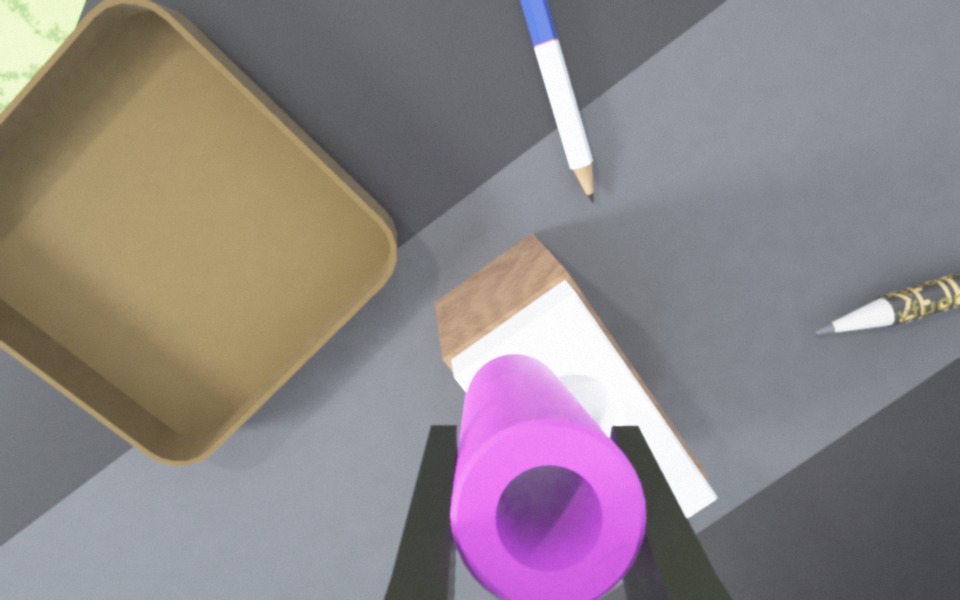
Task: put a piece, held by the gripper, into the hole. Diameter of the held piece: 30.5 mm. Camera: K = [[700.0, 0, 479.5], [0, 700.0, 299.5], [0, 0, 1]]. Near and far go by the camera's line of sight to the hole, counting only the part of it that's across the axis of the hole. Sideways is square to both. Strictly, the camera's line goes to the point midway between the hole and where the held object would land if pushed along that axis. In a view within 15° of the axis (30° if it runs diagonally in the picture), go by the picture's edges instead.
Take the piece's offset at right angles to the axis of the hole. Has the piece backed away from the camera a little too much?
No
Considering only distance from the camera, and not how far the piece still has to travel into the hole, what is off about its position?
It is too close to the camera
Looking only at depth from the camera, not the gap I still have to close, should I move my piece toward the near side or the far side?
Toward the far side.
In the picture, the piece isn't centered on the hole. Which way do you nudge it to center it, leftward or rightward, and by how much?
Rightward, 15.9 mm
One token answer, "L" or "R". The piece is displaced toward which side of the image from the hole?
L
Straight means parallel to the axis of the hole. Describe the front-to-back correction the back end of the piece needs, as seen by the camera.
Leaning away from the camera
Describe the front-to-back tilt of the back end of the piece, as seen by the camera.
Leaning toward the camera
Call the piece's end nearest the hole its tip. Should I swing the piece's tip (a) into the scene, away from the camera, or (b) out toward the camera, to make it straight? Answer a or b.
b
